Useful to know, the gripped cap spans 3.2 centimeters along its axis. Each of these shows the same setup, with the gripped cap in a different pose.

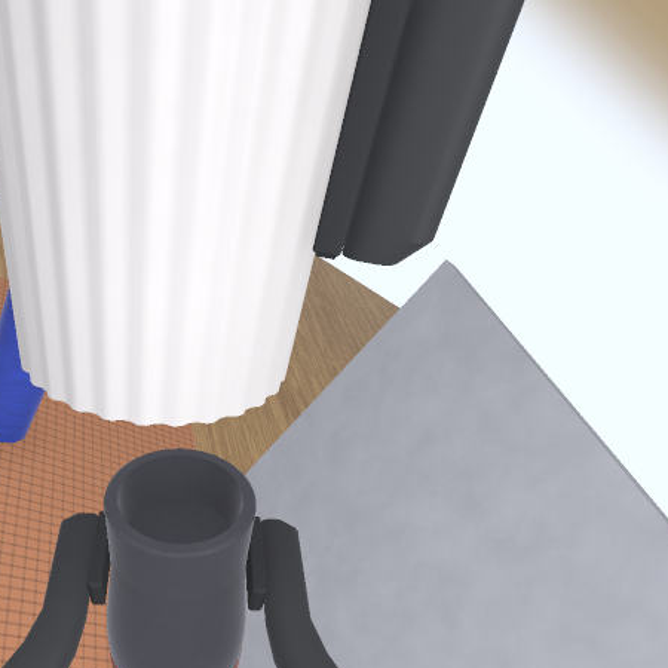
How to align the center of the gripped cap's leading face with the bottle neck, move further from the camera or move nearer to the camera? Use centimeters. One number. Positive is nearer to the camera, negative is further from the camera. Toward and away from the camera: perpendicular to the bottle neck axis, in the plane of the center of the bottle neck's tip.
-0.44

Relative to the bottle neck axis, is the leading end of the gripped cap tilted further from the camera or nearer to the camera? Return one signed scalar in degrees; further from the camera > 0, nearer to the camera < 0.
-4

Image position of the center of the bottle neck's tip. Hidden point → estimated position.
(180, 496)

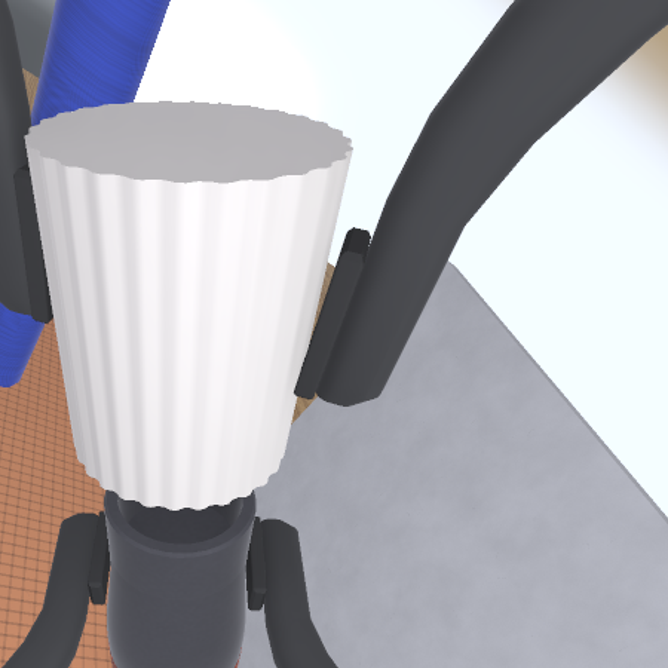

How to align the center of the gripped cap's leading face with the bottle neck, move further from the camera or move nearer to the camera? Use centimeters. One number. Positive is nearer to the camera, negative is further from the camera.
0.00

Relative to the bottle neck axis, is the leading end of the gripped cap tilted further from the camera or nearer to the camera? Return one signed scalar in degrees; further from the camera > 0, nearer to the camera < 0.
0

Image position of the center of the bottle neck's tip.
(180, 496)

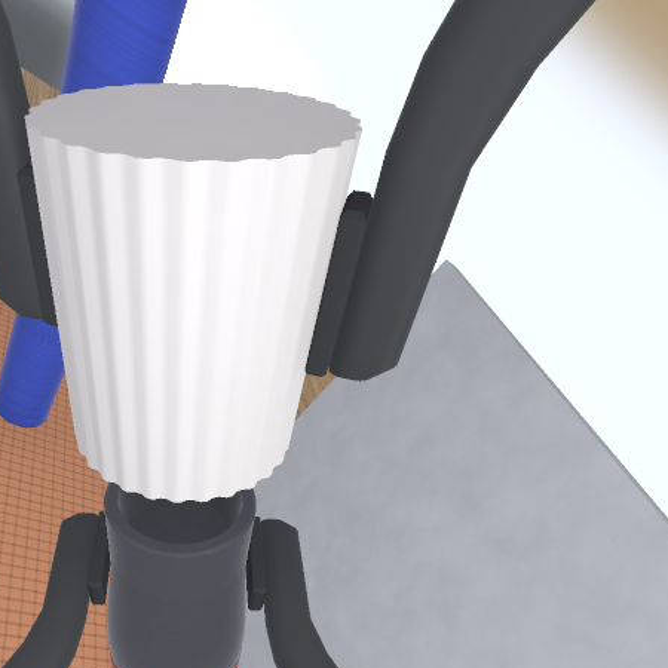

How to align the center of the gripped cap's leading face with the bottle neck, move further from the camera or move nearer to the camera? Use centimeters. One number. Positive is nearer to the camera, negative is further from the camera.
0.00

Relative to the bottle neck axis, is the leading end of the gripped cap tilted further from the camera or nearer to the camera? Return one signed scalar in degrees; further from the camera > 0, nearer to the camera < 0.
0

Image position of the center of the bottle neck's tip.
(180, 496)

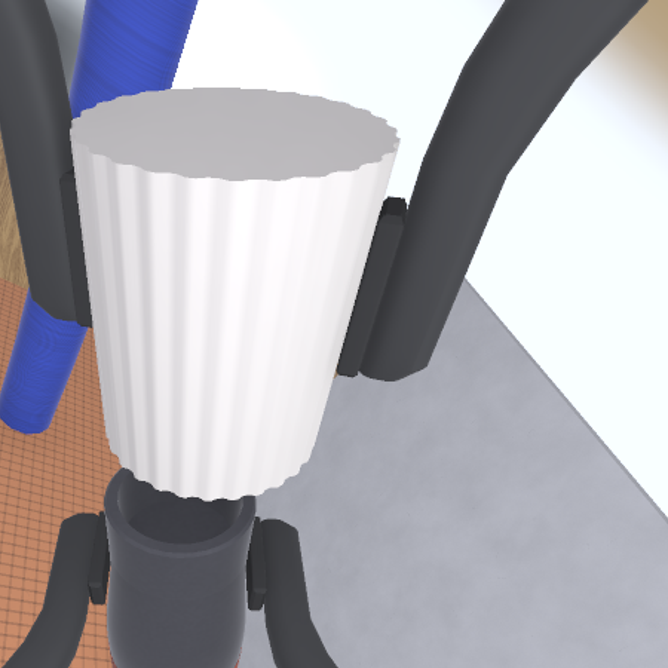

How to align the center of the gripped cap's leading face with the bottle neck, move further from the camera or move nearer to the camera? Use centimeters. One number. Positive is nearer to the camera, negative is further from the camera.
0.16

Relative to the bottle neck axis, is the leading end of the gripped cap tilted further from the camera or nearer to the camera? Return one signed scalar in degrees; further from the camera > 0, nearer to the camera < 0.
2

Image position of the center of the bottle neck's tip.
(180, 496)

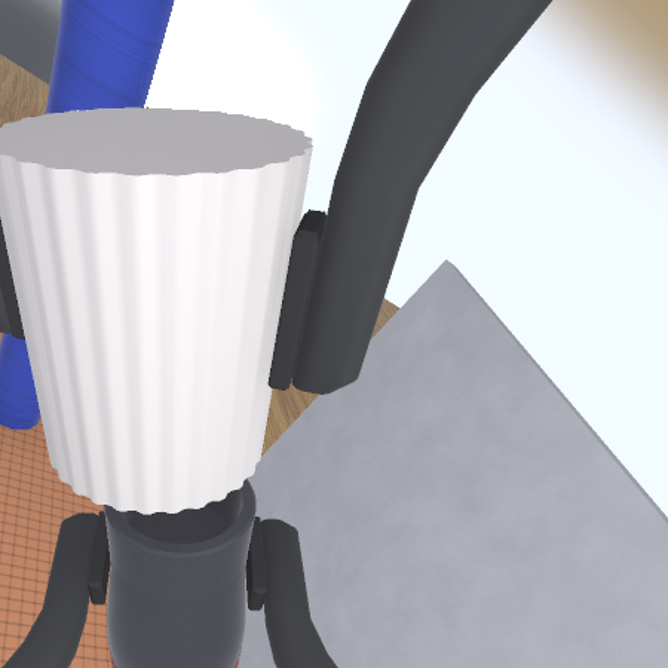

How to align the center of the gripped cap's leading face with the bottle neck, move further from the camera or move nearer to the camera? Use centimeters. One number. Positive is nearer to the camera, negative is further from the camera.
-0.10

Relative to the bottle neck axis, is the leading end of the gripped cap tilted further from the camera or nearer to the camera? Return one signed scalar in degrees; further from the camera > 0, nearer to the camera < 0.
-2

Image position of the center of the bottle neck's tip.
(180, 496)

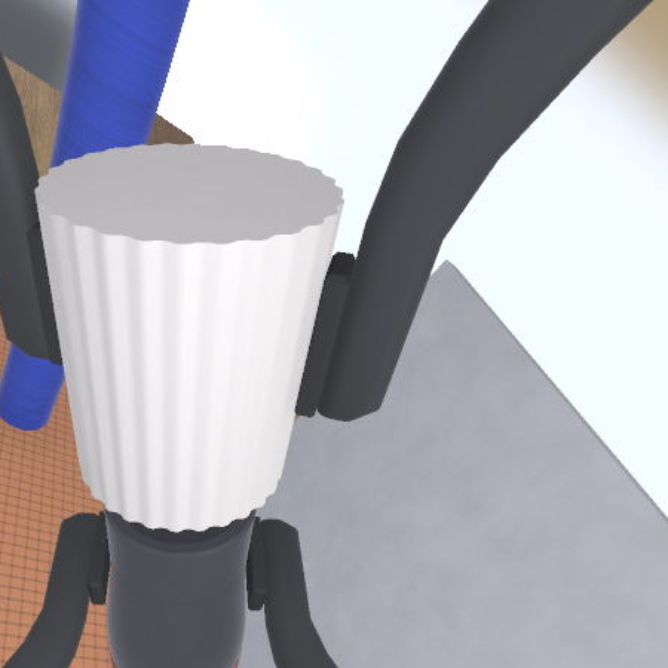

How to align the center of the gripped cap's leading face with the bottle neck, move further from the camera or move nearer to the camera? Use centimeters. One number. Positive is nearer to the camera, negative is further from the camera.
0.00

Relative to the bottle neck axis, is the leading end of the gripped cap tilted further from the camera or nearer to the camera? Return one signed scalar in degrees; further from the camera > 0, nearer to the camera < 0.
0

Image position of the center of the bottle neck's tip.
(180, 496)

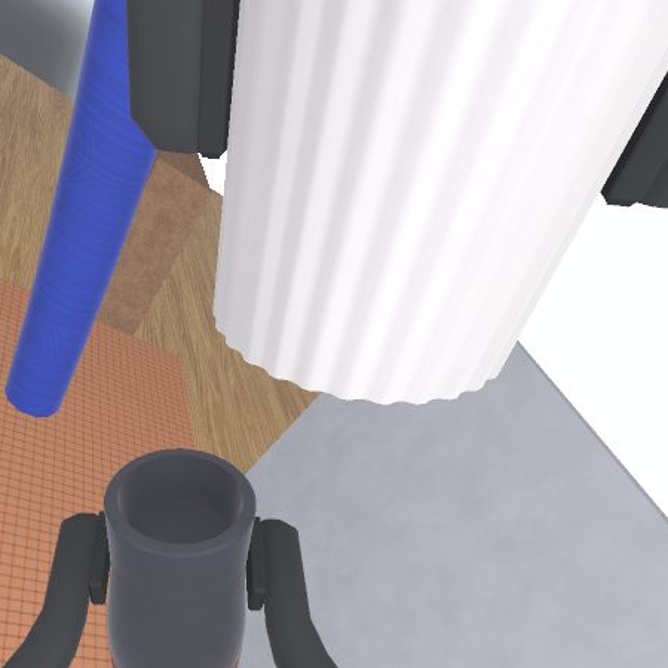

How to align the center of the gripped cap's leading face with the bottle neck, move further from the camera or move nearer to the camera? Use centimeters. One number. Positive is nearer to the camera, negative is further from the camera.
-0.28

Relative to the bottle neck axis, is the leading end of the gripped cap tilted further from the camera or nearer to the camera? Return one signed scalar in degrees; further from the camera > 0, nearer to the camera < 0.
-1

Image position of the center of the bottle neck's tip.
(180, 496)

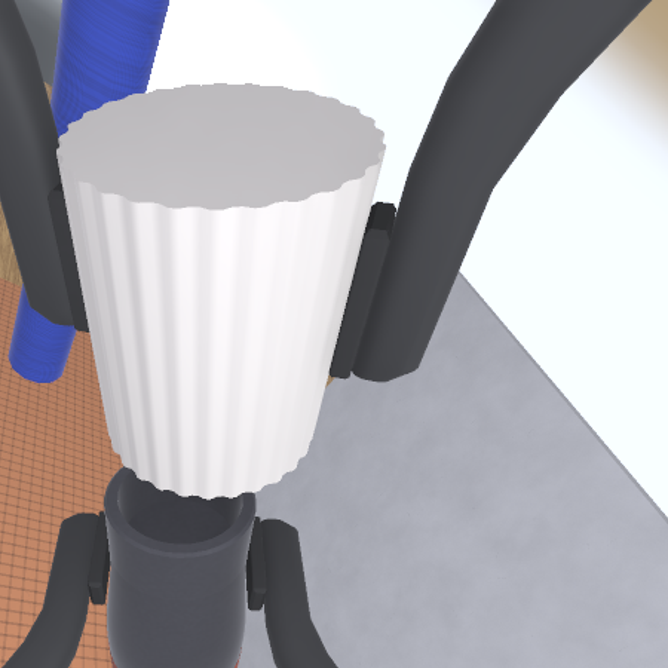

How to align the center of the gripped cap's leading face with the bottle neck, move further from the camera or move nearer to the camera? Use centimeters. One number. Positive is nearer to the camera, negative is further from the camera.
0.32

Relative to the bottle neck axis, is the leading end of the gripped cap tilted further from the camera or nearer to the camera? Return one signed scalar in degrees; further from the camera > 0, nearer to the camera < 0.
6

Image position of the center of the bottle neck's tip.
(180, 496)
